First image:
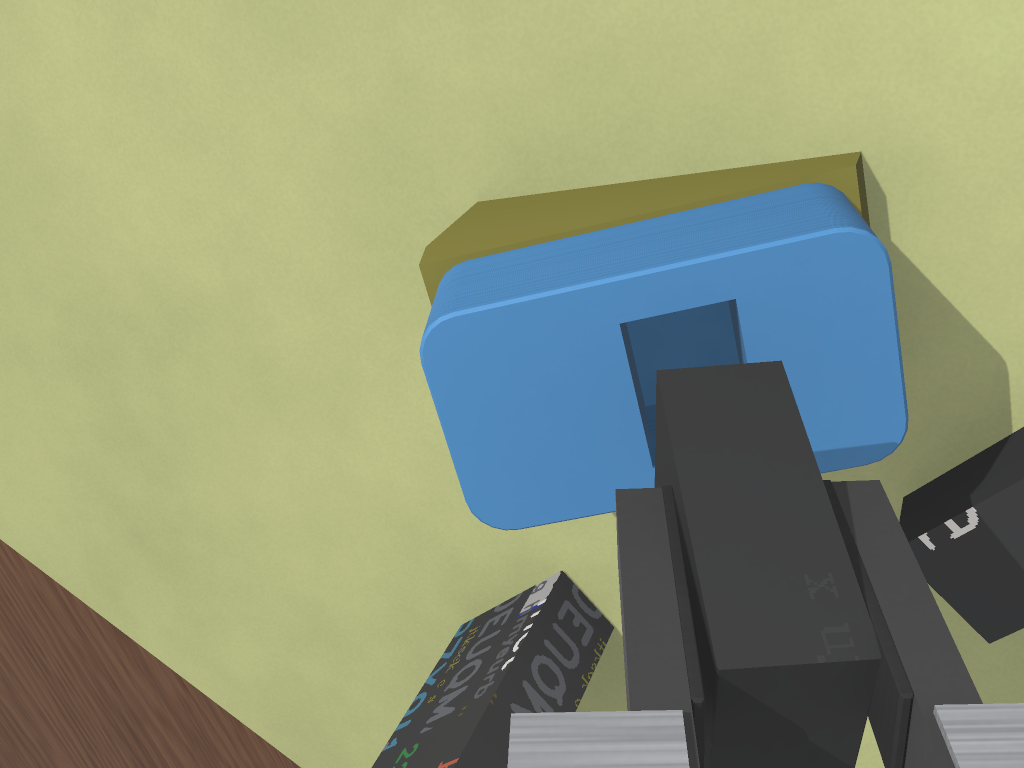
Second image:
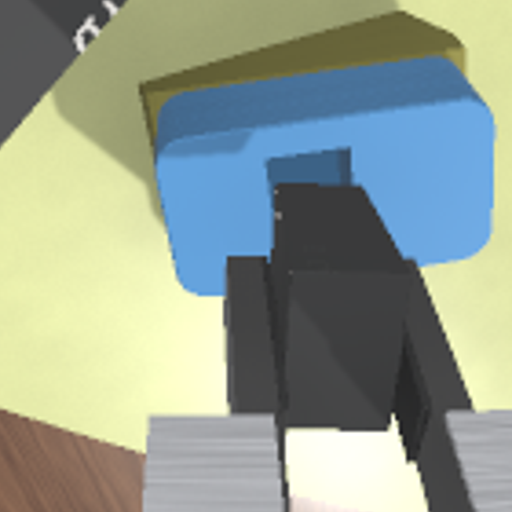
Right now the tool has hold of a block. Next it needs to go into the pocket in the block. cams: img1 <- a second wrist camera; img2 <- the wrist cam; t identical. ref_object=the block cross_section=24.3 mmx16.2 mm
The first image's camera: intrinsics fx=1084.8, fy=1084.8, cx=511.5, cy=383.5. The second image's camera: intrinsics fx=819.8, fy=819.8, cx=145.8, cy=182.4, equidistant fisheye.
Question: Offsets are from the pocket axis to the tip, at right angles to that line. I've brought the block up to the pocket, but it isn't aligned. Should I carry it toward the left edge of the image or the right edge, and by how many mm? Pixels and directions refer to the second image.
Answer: The right edge, 2 mm
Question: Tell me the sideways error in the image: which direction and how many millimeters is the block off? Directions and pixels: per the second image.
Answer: Left, 2 mm
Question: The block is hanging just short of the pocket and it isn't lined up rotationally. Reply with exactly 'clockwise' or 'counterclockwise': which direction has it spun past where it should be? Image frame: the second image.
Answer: clockwise
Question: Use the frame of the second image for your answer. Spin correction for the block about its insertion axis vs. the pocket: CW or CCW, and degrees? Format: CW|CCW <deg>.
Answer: CCW 10.4
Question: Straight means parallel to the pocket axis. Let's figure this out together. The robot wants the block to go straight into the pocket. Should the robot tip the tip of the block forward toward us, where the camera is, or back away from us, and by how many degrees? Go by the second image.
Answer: Forward toward us, 15.2 degrees.
